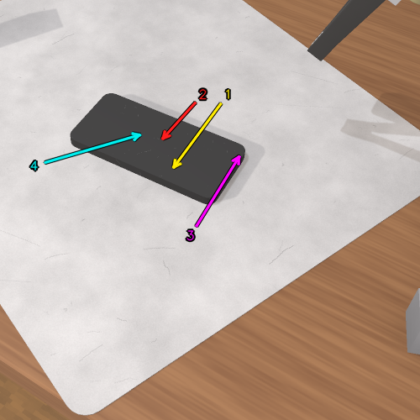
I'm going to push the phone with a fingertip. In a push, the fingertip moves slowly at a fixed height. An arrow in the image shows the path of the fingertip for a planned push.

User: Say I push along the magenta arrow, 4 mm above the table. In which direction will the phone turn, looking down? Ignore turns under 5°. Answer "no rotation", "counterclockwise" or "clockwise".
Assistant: counterclockwise
